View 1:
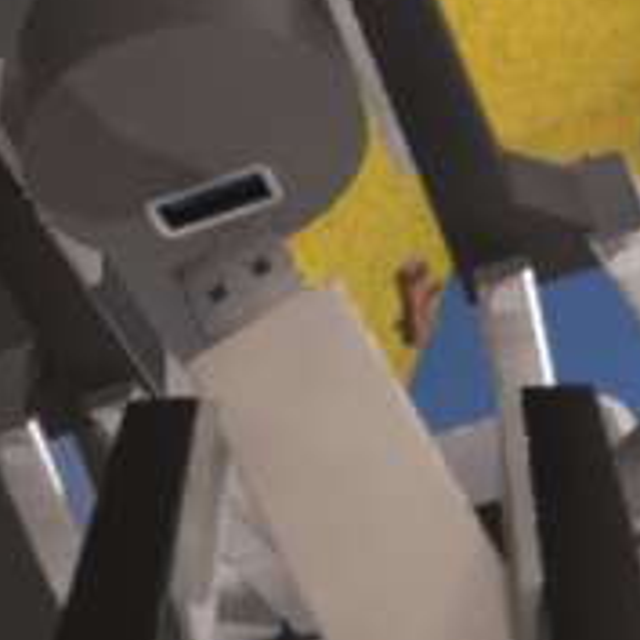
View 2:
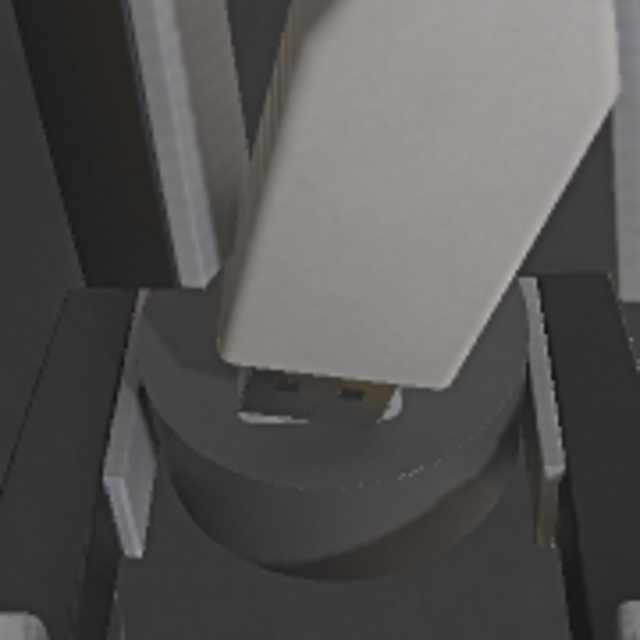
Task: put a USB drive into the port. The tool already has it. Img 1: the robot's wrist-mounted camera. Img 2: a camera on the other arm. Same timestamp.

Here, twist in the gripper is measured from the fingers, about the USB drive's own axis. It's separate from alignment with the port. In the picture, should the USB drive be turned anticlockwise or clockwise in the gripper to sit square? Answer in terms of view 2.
clockwise
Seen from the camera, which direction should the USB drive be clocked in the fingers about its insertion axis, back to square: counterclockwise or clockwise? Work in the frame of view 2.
clockwise
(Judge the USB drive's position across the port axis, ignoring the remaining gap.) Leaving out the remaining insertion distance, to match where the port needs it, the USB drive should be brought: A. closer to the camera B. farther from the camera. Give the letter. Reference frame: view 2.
B
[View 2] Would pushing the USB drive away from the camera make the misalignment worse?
No
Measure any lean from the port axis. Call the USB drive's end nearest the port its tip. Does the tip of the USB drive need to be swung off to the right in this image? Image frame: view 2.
Yes.
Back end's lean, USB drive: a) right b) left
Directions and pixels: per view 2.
a
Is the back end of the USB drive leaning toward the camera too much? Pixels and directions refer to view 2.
Yes
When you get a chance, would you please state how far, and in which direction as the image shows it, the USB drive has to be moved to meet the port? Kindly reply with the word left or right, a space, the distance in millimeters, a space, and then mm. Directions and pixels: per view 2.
right 1 mm
